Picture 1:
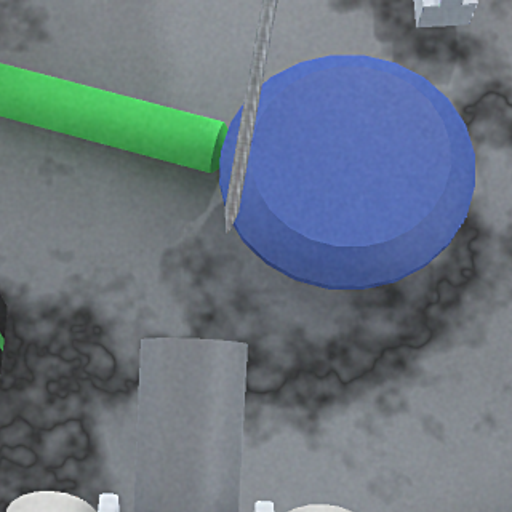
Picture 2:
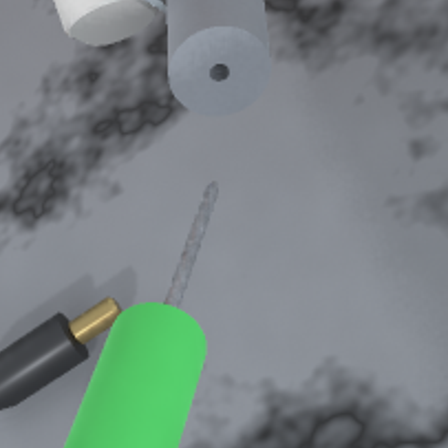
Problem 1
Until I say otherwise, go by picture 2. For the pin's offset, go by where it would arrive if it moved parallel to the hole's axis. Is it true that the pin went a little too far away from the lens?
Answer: Yes
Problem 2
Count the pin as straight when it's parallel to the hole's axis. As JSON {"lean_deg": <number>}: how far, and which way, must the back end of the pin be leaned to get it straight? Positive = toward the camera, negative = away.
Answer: {"lean_deg": -9}
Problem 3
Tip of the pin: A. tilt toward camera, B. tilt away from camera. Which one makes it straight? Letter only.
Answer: A
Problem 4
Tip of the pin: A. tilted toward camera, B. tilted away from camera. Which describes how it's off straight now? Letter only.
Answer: B
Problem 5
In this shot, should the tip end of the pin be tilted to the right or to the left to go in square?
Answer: It should be tilted to the left.
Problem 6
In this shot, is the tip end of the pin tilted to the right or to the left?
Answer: It's tilted to the right.
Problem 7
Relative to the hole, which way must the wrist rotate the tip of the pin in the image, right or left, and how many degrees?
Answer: Left, 12 degrees
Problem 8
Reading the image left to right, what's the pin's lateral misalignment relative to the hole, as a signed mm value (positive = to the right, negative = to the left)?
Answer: -1.3 mm
